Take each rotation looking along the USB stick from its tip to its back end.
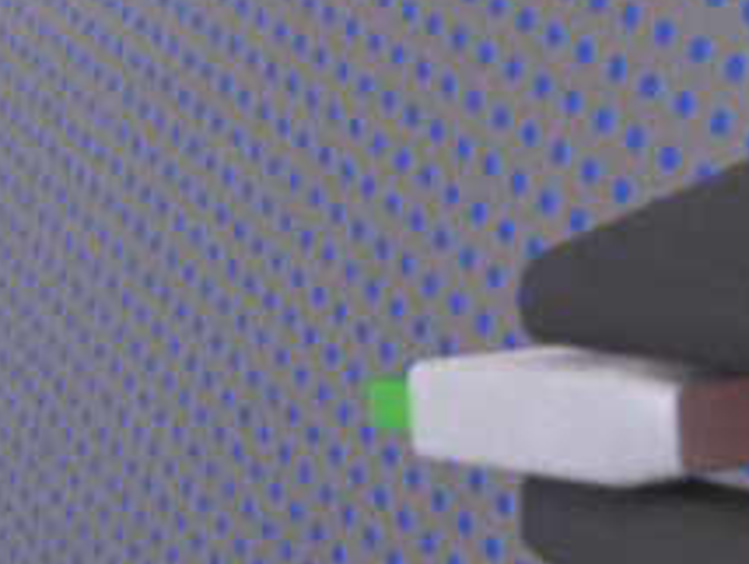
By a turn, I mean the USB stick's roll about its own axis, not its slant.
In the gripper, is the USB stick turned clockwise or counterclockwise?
clockwise
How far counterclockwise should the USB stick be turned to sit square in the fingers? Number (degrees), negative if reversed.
4
